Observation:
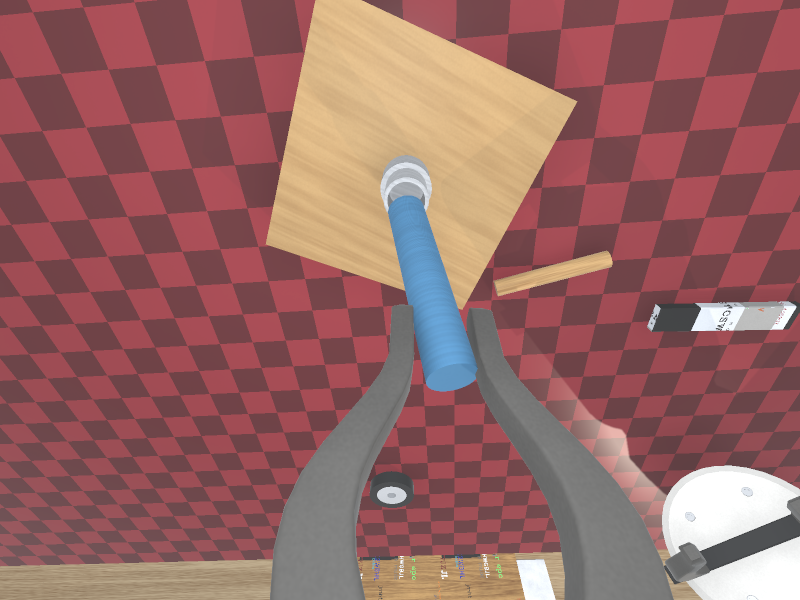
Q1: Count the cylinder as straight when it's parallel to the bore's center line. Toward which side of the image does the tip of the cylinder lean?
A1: Left
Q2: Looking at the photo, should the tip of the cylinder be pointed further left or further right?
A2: It should be pointed further right.
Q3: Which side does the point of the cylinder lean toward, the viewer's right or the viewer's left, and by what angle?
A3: The viewer's left, 9.0°
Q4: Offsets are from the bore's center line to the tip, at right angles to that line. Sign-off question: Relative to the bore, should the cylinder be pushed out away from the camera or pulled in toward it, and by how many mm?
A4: In toward the camera, 2 mm
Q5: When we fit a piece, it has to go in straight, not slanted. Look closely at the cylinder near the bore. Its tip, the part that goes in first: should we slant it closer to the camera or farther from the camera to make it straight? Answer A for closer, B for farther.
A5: B
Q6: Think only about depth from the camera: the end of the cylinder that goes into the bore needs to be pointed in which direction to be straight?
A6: Away from the camera
